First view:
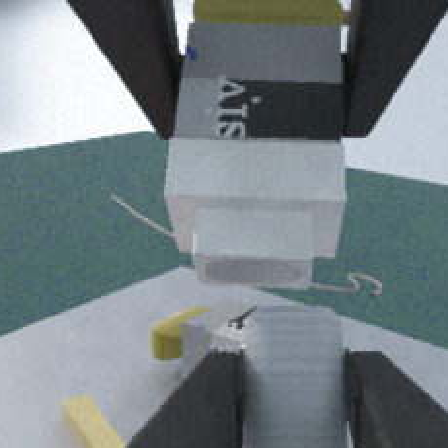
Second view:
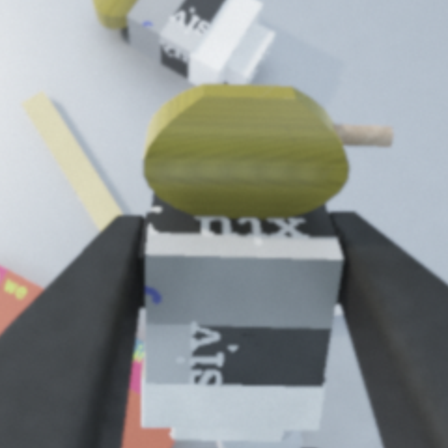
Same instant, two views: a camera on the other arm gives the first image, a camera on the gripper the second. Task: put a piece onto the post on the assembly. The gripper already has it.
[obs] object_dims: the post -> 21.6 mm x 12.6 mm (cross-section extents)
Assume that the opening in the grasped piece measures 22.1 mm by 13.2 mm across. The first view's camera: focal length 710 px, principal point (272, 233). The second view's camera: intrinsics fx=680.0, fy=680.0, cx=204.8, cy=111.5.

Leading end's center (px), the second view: (225, 411)
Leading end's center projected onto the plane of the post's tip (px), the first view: (253, 309)
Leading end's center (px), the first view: (253, 273)
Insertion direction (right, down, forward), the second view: [0.01, 0.89, 0.46]
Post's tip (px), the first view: (292, 312)
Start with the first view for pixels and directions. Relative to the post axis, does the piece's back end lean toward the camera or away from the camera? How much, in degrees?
Away, 2.1°
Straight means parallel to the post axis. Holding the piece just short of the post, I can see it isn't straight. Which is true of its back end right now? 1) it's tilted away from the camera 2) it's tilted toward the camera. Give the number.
1
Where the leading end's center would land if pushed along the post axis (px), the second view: (225, 434)
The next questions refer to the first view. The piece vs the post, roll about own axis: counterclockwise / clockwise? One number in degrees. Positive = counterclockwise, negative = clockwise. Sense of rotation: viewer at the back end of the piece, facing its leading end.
-0.6
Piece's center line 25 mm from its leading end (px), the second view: (231, 333)
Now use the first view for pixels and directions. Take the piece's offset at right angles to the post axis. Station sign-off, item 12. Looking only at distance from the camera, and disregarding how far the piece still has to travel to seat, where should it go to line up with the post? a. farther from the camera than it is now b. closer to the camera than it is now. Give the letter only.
a
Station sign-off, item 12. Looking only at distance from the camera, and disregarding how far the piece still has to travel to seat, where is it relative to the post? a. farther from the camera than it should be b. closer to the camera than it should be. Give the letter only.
b
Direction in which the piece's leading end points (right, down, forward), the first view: [-0.04, 0.89, -0.45]
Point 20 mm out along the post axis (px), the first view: (291, 231)
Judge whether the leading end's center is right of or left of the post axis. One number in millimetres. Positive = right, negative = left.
-8.9
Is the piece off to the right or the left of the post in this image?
The left
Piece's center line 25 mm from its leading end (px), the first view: (258, 178)
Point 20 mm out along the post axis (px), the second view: (261, 370)
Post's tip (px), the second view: (259, 425)
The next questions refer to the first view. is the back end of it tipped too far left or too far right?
right
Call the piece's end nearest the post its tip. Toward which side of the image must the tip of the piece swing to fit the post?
Right
